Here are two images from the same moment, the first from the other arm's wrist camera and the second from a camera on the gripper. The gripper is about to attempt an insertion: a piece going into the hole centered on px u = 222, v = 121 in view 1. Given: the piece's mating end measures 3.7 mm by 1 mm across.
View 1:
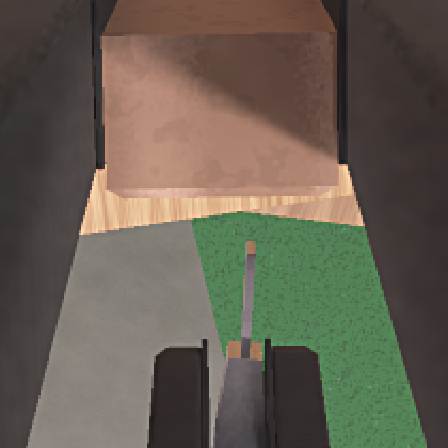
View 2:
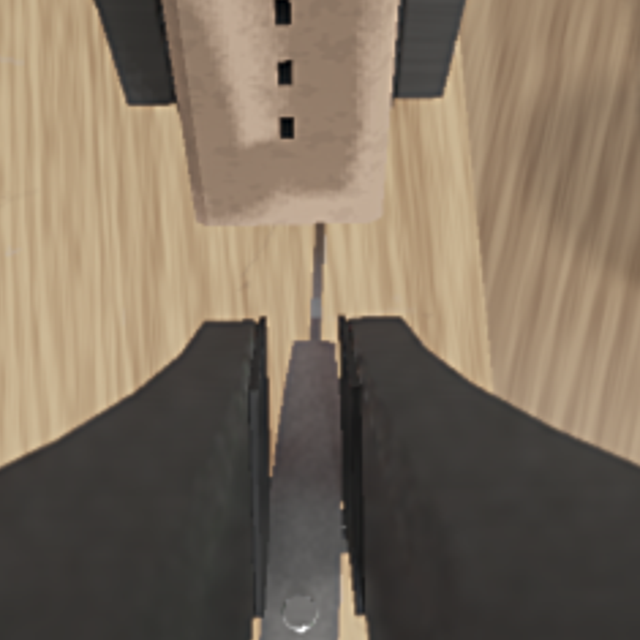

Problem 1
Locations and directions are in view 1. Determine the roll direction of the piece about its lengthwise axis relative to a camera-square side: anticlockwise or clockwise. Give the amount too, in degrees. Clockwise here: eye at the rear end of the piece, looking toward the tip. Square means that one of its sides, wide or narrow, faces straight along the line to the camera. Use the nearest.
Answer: Hard to tell from this view: probably between 16° clockwise and 15° anticlockwise. A closer look or another angle would help.

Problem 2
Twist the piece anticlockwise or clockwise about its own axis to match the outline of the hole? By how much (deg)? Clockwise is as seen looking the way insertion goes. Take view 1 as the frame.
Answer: Unclear from this view: somewhere between 20° clockwise and 11° anticlockwise. I'd look again from closer, or from another side.

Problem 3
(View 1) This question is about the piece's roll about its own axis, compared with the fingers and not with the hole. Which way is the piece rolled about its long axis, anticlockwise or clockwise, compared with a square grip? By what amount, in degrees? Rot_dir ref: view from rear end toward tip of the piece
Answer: Unclear from this view: somewhere between 19° clockwise and 12° anticlockwise. I'd look again from closer, or from another side.

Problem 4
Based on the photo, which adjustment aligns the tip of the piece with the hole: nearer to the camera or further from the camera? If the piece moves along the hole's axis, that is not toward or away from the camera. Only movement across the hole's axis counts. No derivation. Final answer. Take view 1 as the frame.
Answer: further

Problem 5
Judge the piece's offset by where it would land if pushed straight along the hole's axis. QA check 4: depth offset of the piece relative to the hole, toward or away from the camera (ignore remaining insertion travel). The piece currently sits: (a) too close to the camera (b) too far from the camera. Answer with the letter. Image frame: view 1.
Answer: a
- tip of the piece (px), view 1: (251, 247)
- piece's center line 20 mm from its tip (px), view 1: (241, 411)
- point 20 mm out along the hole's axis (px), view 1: (224, 285)
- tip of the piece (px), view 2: (320, 230)
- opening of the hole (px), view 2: (286, 128)
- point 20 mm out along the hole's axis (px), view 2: (290, 303)
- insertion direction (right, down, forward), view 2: [-0.01, -0.90, 0.43]
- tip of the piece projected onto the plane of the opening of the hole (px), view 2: (316, 108)
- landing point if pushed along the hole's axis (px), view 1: (249, 129)
